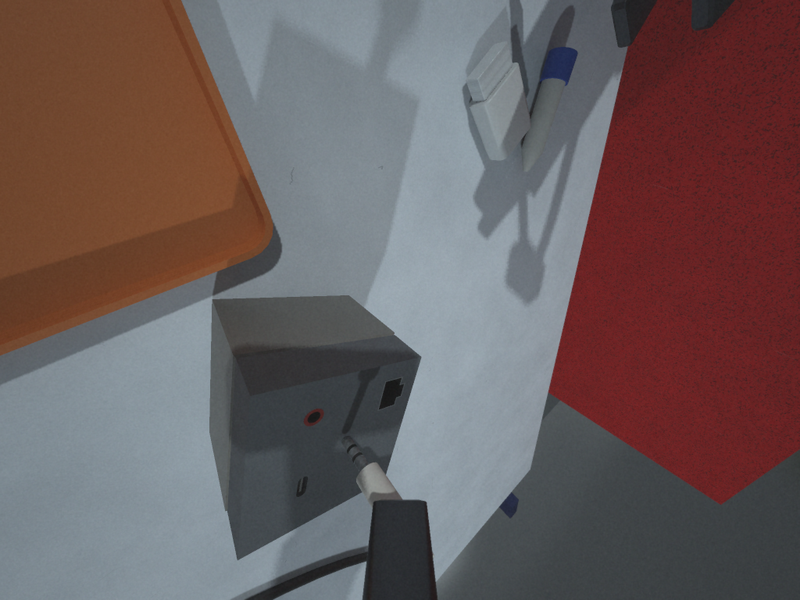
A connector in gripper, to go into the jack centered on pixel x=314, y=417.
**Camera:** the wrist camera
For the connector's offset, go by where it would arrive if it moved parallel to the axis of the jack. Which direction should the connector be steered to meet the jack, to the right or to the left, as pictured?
It should be steered to the left.
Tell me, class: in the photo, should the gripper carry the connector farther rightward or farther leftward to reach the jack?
It should carry it farther leftward.
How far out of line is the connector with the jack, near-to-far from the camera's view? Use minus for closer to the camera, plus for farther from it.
+17 mm
